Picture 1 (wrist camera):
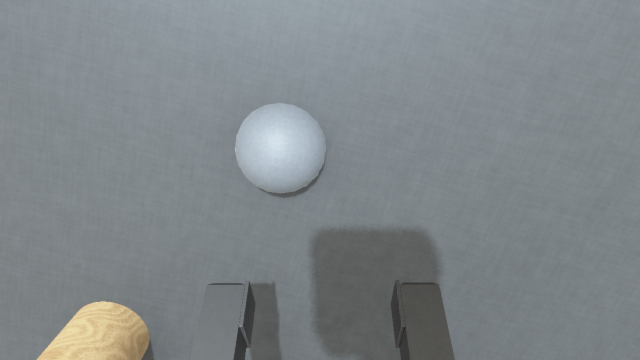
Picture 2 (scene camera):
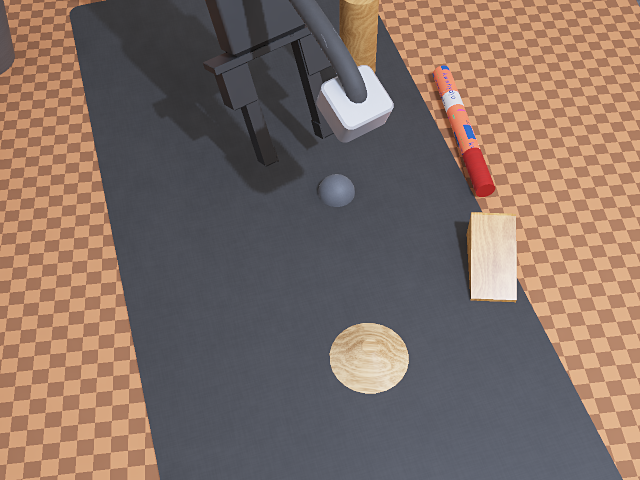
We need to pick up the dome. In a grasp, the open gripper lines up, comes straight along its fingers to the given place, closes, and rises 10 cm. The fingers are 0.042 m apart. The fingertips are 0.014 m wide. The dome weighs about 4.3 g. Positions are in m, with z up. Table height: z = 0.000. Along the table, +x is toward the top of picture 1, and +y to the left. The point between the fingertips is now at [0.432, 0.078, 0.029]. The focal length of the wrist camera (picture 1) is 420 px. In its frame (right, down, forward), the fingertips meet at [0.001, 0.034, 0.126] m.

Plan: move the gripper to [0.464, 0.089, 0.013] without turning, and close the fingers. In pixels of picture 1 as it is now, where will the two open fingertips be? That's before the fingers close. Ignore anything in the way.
[220, 171] and [356, 170]

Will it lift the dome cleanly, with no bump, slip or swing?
No

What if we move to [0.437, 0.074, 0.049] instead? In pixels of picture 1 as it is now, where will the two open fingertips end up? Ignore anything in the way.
[251, 320] and [418, 320]

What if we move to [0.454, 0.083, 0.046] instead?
[214, 256] and [386, 256]
